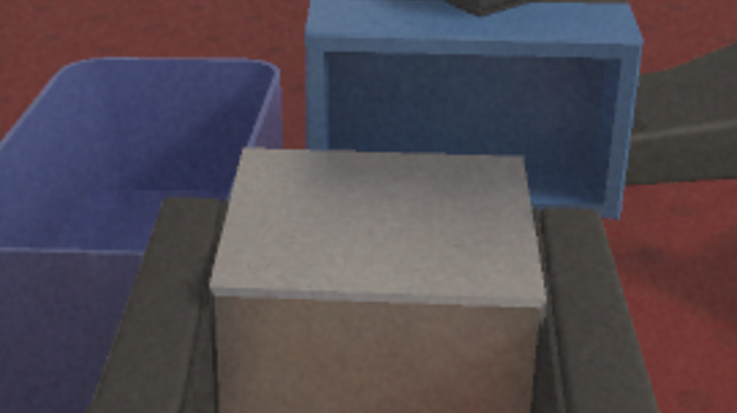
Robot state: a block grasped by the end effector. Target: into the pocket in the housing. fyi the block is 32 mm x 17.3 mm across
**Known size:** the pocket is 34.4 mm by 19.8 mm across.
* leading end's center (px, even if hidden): [380, 214]
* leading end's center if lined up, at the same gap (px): [469, 160]
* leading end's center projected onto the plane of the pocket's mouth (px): [381, 183]
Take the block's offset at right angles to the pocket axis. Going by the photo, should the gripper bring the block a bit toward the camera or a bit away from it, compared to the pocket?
A bit toward the camera, 7 mm.
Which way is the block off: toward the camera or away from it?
Away from the camera, 7 mm.
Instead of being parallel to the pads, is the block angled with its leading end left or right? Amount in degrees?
right, 0.4°
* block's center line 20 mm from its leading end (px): [376, 311]
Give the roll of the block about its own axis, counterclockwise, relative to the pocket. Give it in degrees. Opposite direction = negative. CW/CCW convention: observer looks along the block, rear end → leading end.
0.0
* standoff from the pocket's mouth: 8 mm
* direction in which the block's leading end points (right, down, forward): [0.07, -0.46, 0.89]
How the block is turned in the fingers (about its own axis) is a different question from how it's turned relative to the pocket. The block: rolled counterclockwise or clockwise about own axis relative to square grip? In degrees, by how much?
0.0°
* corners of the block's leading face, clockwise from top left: [248, 150], [516, 158], [506, 277], [252, 268]
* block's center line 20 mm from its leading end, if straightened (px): [376, 315]
